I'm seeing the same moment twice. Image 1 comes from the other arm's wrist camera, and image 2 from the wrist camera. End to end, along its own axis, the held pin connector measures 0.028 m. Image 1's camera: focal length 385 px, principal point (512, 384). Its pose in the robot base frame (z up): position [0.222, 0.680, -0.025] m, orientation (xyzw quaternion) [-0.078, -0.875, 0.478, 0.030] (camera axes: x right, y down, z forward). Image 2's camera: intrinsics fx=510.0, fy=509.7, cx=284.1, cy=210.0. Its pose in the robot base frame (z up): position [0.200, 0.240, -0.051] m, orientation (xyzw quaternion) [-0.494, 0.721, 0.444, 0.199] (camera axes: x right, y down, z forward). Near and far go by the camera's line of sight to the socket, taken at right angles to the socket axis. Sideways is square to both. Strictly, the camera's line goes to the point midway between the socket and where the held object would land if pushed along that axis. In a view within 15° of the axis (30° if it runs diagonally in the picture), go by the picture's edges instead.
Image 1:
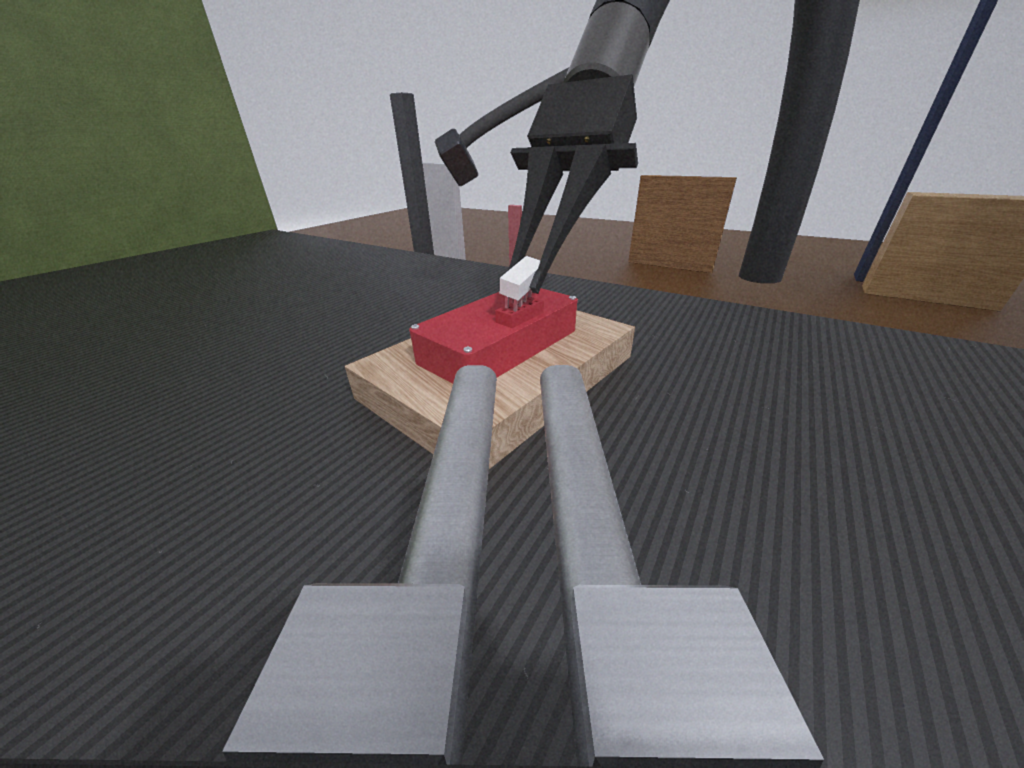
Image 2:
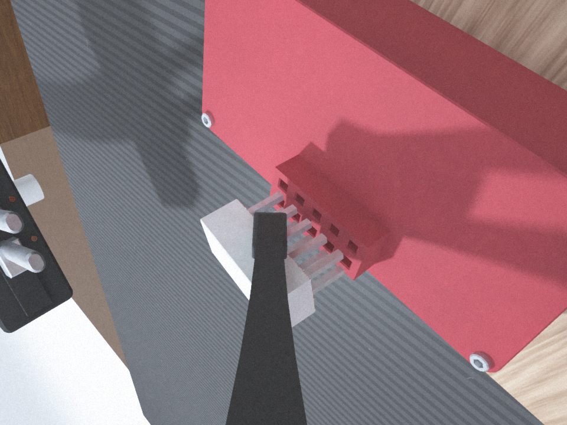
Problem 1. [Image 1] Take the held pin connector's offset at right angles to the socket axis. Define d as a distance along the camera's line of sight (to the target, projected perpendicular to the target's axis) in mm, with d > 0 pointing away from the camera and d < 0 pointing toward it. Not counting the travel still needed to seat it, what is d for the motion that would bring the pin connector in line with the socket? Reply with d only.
-2.4
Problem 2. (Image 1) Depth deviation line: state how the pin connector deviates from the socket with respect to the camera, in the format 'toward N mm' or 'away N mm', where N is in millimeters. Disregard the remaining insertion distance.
away 2.4 mm
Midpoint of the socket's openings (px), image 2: (313, 223)
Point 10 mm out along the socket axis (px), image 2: (291, 237)
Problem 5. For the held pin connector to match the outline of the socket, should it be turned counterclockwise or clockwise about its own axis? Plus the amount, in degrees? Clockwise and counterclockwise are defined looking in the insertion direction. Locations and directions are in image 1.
11 degrees clockwise
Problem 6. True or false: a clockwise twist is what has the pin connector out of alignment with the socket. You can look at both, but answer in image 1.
False
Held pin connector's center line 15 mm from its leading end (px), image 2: (272, 254)
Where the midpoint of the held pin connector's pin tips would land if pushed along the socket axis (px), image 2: (319, 225)
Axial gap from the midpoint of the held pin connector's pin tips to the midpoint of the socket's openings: 4.0 mm
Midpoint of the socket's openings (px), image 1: (520, 305)
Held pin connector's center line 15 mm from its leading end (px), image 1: (521, 284)
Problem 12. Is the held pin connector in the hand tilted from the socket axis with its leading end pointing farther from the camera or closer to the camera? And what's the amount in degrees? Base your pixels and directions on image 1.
14 degrees farther
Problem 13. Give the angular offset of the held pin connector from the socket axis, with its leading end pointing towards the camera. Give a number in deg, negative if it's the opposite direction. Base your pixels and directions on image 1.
-14
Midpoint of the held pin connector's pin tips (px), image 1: (520, 299)
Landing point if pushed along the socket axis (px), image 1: (520, 304)
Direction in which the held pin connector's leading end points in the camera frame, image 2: [0.82, -0.48, 0.30]
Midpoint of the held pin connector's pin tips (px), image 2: (310, 230)
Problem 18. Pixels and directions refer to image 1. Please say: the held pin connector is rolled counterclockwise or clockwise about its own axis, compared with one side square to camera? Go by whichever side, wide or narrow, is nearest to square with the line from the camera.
Clockwise
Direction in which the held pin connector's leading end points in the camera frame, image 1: [-0.05, 0.69, 0.72]
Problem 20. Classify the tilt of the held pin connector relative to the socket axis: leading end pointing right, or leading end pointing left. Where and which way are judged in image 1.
Left
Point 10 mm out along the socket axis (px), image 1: (520, 293)
